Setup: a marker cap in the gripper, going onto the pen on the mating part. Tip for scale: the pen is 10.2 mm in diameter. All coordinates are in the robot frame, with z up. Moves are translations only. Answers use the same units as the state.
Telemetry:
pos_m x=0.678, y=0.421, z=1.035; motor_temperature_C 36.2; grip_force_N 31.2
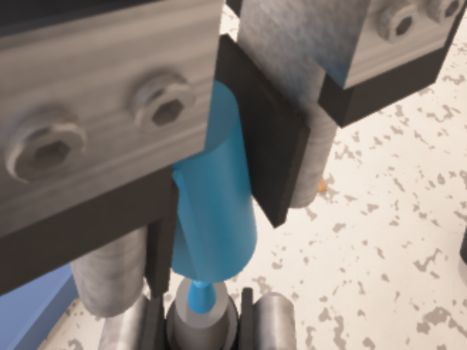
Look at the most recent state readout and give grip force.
31.2 N

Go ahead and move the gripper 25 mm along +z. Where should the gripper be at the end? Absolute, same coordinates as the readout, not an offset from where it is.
x=0.678, y=0.421, z=1.060
